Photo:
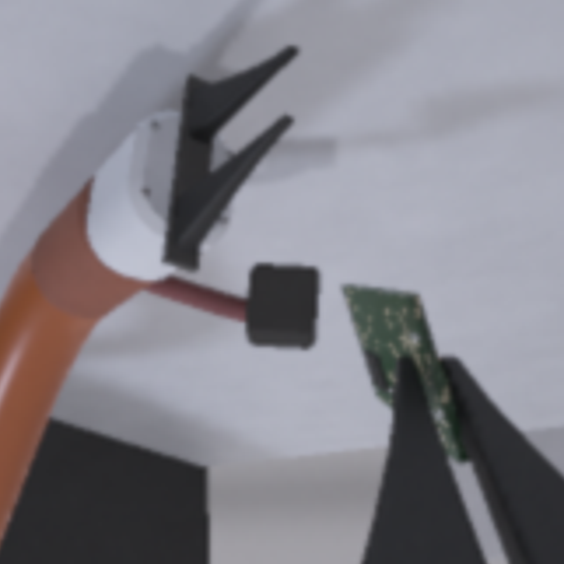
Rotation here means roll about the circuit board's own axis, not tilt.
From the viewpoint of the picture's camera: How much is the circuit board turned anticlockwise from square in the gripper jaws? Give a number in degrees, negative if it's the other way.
19
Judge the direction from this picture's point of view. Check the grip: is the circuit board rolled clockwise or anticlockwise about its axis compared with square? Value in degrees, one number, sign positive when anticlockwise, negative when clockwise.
19
